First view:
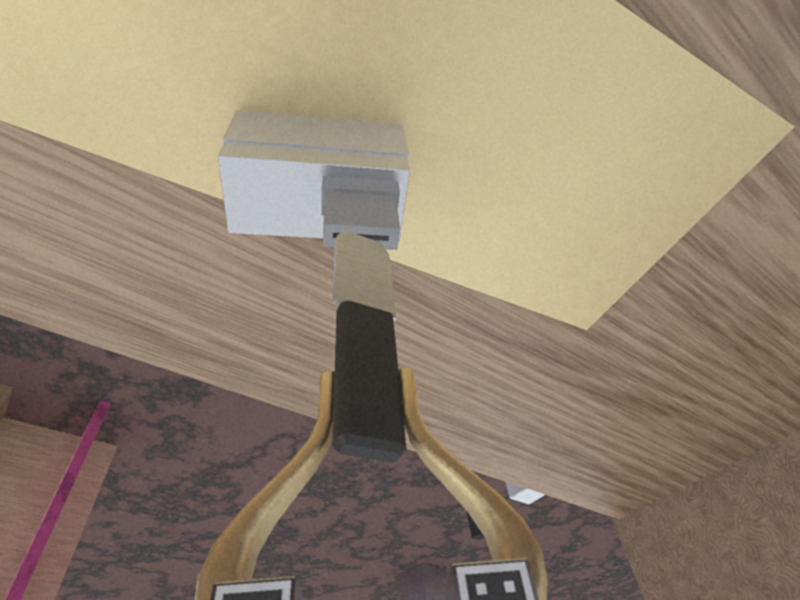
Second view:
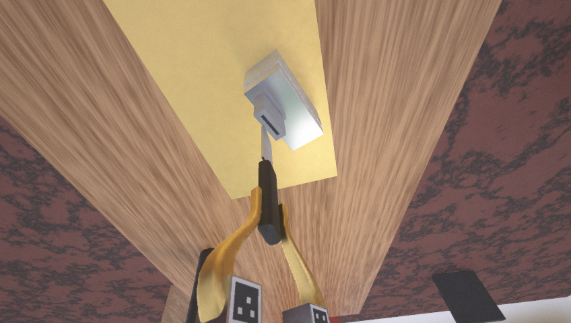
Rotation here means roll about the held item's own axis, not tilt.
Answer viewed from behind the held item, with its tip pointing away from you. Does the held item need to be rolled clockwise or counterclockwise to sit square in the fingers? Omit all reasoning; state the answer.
counterclockwise
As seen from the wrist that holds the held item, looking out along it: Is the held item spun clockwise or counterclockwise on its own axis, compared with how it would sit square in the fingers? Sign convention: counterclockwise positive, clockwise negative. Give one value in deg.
-24.2
